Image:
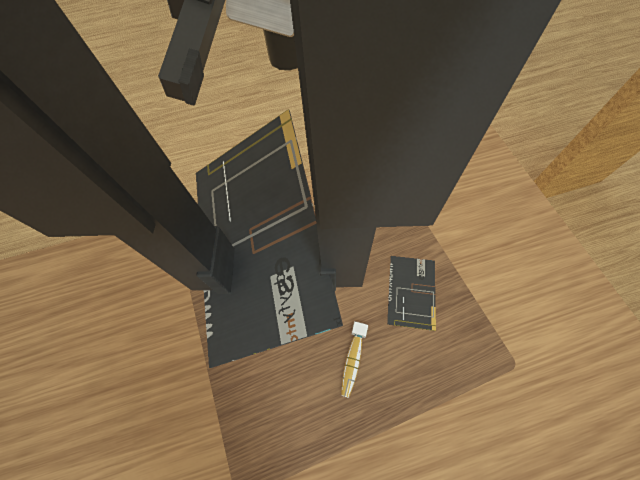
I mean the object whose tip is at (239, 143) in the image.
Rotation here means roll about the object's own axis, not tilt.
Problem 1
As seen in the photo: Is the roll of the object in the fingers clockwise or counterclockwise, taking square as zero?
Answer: Counterclockwise

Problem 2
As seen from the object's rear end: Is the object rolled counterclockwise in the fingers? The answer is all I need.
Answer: Yes

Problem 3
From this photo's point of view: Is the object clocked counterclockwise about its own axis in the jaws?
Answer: Yes

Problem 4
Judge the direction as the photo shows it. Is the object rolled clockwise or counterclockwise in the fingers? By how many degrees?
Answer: Counterclockwise, 28°
